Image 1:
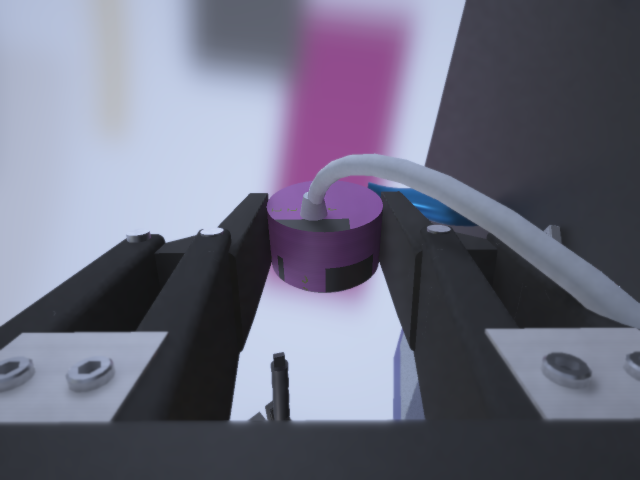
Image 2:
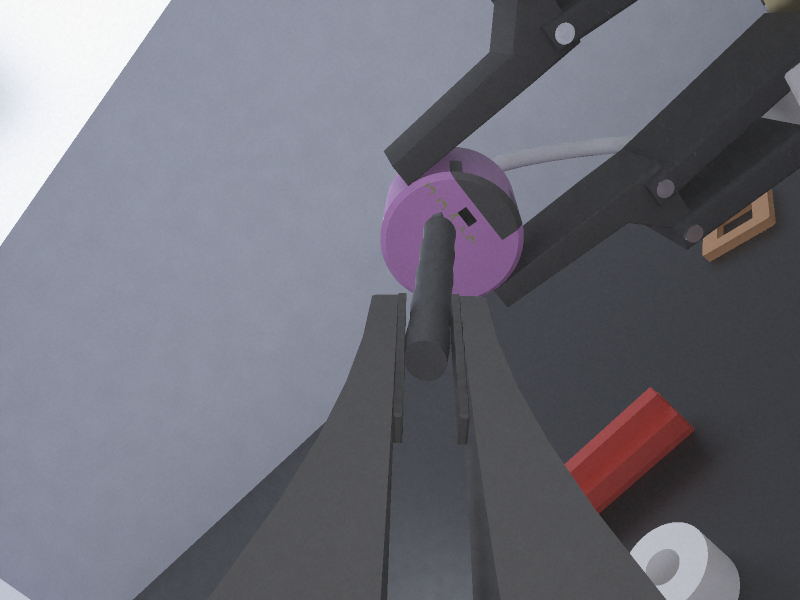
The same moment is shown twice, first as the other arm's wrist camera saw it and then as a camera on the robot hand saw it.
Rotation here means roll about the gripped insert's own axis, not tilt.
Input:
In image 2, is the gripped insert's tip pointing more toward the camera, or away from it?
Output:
Away

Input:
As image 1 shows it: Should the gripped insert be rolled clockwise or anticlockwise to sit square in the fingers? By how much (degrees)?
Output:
Anticlockwise, 23°

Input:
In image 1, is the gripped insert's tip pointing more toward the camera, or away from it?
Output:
Toward

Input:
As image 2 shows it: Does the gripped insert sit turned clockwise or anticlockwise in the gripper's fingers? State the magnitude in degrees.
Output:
Anticlockwise, 23°
